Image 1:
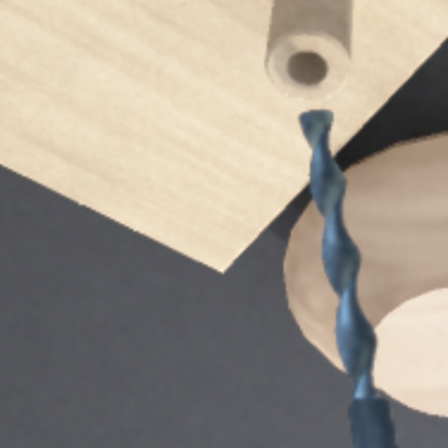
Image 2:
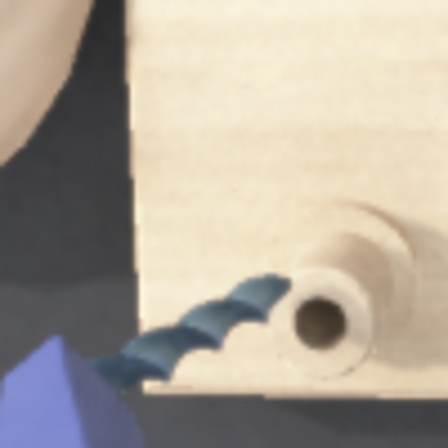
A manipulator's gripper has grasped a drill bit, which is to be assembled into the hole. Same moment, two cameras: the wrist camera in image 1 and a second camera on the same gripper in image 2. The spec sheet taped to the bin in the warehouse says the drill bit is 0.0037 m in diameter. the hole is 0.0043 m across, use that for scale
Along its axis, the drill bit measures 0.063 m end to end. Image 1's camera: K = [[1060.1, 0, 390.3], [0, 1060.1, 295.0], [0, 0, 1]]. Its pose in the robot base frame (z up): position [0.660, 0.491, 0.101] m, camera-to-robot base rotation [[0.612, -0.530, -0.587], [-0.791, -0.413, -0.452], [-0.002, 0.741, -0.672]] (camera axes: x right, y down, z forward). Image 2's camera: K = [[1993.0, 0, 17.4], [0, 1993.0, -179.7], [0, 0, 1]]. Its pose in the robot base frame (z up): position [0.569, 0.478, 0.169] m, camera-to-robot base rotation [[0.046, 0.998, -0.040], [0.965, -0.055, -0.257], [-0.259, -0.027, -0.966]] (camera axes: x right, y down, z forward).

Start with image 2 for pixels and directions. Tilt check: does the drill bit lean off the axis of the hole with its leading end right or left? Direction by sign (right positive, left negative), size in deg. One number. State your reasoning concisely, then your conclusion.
Leading end at [273, 292]
20 mm back along its center line: [172, 348]
If it were straight, that would be at [234, 351]
The difference has a component of 62.8 px left
At about 14.49 px/mm, that's 62.8 / 14.49 = 4.3 mm
Its back end leans asin(4.3 / 20) = 12° that way, so its leading end points right
Answer: 12

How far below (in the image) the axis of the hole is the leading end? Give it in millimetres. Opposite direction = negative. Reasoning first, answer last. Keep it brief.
Leading end at [273, 292], hole at [320, 324]
Gap along the axis ≈ 2.2 mm
Pushed straight in, it lands at [277, 286]
Its miss has a component of 35.2 px up in the image
Scale that way ≈ 12.81 px/mm
Offset = 35.2 / 12.81 = 2.7 mm
Answer: -2.7
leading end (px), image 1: [316, 114]
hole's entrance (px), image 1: [307, 68]
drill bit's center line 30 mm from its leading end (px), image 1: [359, 358]
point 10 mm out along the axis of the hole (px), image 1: [301, 130]
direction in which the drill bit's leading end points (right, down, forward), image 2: [0.46, 0.02, 0.89]
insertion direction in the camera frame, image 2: [0.26, 0.03, 0.97]
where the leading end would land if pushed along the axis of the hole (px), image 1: [317, 101]

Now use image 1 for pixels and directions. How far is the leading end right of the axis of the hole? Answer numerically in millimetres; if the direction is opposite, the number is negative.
1.3

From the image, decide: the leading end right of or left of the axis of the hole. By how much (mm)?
right, 1.3 mm

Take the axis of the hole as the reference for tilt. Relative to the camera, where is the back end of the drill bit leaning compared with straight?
Away from the camera

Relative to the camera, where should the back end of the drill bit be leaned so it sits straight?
Toward the camera
